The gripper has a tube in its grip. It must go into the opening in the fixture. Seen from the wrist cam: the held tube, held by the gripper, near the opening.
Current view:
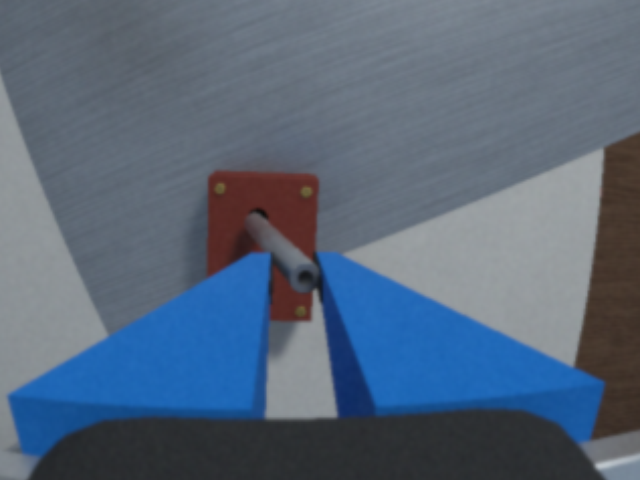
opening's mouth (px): [258, 218]
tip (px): [254, 223]
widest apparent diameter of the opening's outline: 20 px
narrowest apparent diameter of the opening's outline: 20 px
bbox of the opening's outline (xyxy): [247, 208, 268, 228]
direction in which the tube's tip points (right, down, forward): [-0.20, -0.13, 0.97]
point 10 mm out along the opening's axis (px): [257, 222]
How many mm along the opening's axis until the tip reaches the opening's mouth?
Can't tell exactly from nearly end-on: about 0 to 11 mm. A side view would settle it.
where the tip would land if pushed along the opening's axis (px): [255, 220]
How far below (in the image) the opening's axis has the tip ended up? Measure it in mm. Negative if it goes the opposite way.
+1
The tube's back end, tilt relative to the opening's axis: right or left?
right
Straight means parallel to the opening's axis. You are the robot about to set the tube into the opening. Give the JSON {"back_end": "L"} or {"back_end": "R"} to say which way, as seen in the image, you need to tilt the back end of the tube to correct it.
{"back_end": "L"}
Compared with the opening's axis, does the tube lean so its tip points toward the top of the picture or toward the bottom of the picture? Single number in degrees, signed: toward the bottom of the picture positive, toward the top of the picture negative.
+1.6
